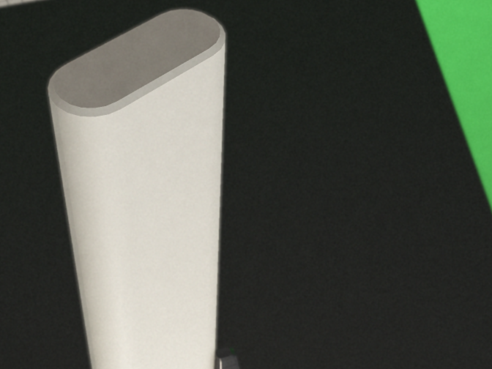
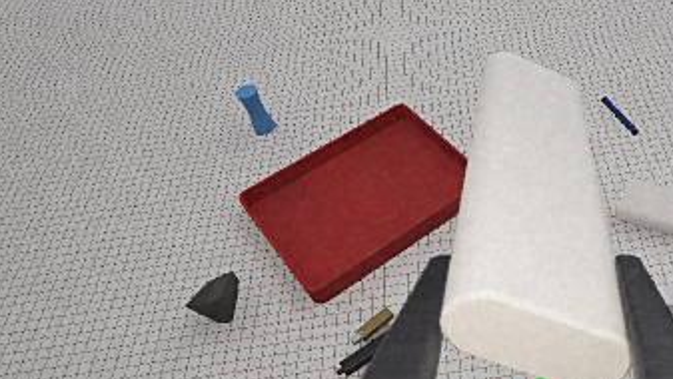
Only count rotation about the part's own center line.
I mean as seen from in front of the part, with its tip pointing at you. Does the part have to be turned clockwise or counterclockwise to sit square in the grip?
Clockwise
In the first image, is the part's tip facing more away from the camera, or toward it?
Toward
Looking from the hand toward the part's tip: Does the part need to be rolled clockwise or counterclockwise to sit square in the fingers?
Counterclockwise
